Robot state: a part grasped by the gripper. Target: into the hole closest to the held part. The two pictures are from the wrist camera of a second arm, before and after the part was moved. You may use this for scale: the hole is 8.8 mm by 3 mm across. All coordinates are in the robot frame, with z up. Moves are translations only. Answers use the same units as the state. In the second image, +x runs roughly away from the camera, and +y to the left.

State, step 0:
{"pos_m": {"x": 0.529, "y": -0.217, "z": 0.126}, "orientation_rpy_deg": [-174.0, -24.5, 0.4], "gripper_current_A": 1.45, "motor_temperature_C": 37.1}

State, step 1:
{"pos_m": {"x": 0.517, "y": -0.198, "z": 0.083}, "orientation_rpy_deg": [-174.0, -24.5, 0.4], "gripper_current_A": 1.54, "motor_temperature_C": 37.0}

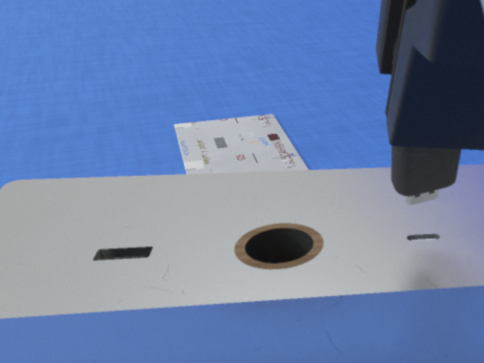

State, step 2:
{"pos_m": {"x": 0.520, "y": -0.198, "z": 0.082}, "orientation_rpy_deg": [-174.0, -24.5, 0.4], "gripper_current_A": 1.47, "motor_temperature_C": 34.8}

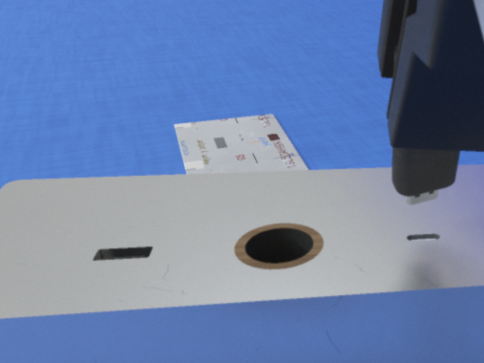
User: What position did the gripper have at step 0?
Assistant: {"x": 0.529, "y": -0.217, "z": 0.126}

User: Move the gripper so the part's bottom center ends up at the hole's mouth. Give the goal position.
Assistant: {"x": 0.519, "y": -0.198, "z": 0.072}

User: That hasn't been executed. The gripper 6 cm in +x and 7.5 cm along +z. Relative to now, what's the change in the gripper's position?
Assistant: {"x": 0.060, "y": 0.000, "z": 0.075}
